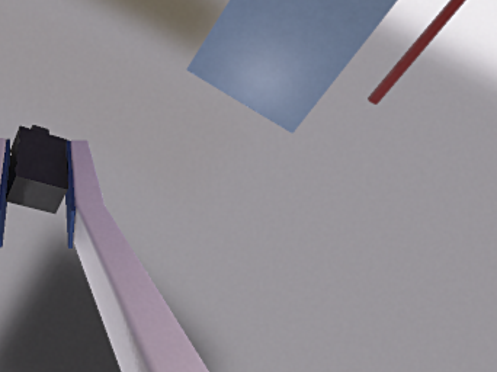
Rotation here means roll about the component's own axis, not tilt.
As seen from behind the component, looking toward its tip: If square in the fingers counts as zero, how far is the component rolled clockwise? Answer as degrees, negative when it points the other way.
17.6
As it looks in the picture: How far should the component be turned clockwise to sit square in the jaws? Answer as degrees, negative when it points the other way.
-17.6
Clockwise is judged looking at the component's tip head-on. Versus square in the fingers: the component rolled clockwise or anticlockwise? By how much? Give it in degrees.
17.6° anticlockwise
